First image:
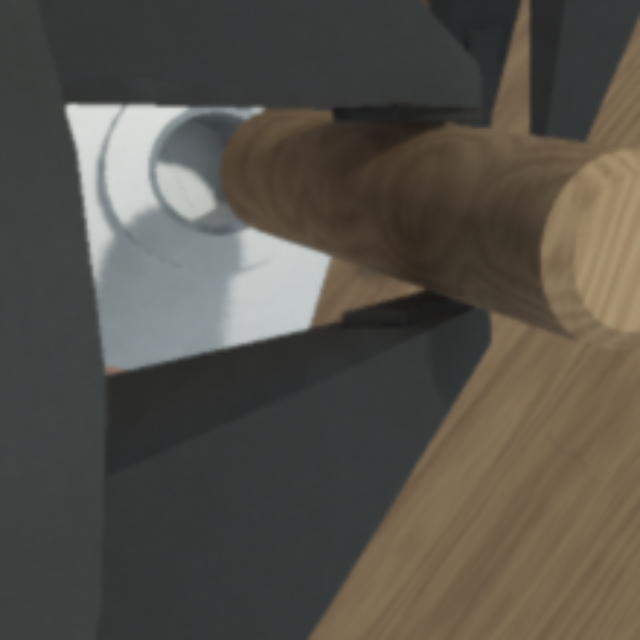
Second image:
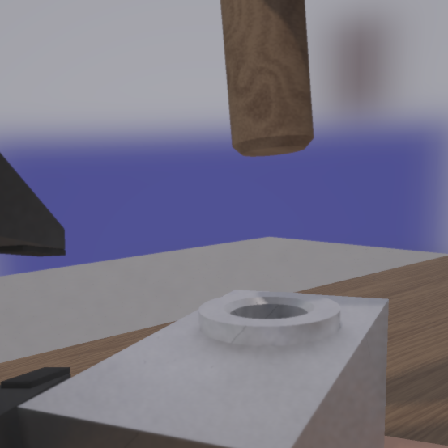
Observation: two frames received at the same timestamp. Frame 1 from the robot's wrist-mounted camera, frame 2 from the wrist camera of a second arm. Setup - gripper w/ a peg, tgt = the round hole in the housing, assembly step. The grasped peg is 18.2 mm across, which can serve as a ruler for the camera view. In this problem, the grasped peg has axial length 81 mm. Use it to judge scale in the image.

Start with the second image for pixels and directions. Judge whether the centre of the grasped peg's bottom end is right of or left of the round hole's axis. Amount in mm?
1.6 mm right
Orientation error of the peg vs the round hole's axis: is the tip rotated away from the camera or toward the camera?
toward
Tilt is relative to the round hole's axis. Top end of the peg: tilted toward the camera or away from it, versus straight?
Away
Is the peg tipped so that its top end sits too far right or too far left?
left
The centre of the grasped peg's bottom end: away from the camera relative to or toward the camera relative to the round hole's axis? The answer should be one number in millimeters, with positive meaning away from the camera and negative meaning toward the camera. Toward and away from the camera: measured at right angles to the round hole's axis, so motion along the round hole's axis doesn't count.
0.4
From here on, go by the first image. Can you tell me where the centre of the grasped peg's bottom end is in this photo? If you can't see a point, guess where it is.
[283, 169]
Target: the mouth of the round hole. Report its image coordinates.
[221, 168]
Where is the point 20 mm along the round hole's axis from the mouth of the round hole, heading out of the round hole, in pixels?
[259, 167]
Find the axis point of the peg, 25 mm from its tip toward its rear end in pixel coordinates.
[363, 188]
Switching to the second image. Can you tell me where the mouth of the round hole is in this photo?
[268, 307]
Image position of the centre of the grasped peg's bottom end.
[273, 151]
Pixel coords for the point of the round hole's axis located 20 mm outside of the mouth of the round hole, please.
[267, 222]
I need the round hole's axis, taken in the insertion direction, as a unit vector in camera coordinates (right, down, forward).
[0.04, 0.98, 0.21]
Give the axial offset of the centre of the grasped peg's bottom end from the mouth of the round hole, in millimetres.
35.7
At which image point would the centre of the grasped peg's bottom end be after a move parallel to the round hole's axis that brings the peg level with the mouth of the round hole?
[275, 306]
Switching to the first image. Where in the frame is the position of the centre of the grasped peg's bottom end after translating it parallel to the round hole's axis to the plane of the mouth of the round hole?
[210, 171]
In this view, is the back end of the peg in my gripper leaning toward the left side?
No
